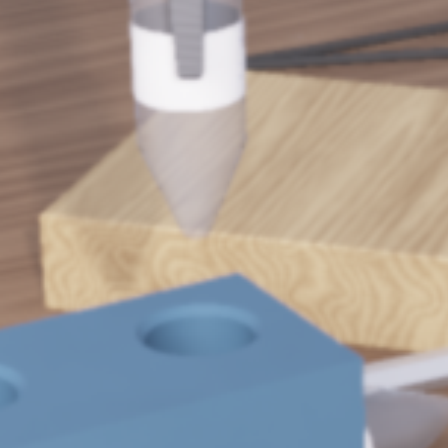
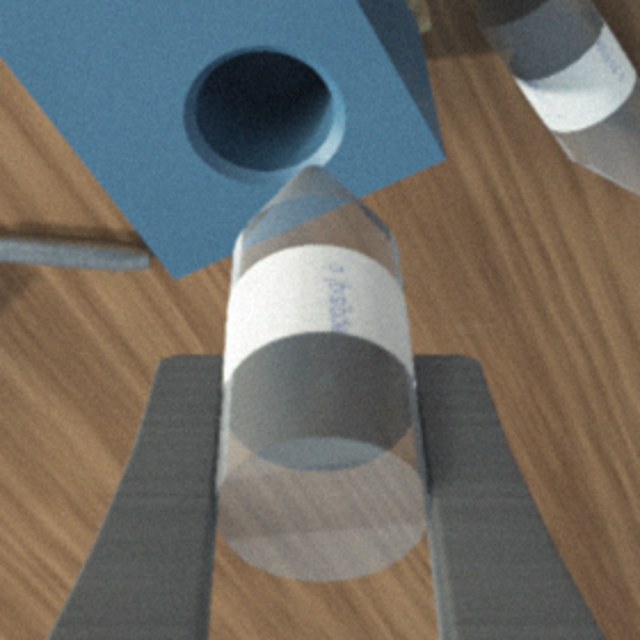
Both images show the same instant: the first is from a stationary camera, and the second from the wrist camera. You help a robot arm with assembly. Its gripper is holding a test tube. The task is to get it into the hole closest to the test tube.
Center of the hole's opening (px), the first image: (199, 329)
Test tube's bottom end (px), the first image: (196, 233)
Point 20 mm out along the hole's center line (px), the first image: (194, 227)
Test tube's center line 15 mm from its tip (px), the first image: (193, 155)
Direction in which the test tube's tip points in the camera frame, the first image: [0.02, 0.91, 0.42]
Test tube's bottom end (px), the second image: (314, 180)
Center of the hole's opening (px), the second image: (264, 118)
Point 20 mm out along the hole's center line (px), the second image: (260, 197)
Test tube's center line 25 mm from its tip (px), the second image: (317, 302)
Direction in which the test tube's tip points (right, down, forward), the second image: [0.00, -0.56, 0.83]
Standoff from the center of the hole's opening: 16.1 mm
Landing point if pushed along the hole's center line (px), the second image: (312, 118)
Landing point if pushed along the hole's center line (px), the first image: (200, 314)

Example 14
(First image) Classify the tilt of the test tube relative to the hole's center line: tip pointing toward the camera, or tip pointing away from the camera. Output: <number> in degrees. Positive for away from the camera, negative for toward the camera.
0.0

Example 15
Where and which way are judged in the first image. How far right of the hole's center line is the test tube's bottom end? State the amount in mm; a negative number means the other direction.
0.3

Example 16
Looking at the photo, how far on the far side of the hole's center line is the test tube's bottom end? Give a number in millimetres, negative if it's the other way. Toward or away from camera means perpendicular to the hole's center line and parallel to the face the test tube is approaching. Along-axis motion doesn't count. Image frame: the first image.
7.0

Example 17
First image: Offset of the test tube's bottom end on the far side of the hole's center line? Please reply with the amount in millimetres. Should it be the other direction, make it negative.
7.0
